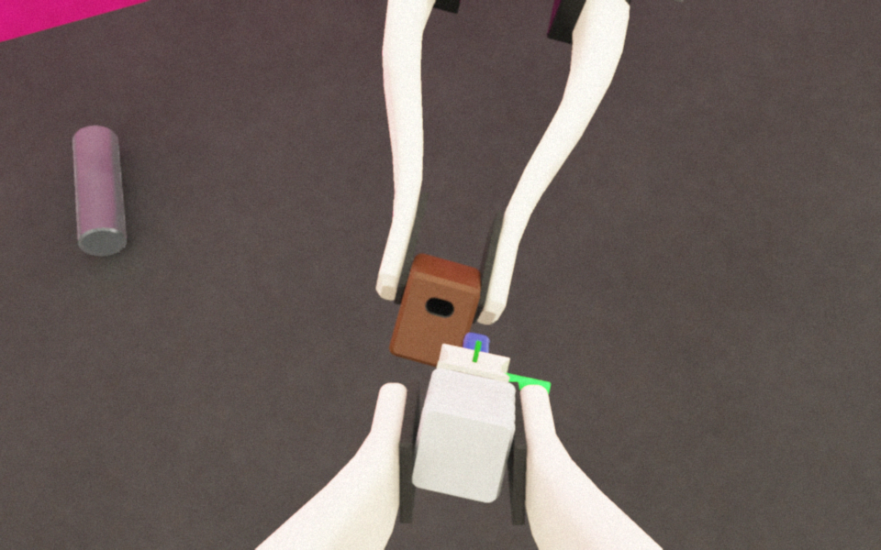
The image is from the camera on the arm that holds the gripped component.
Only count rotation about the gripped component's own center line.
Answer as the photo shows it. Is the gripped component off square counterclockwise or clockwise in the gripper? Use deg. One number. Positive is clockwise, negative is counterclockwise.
11

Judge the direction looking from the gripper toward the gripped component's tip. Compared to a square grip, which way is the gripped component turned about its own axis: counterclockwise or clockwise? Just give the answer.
Clockwise
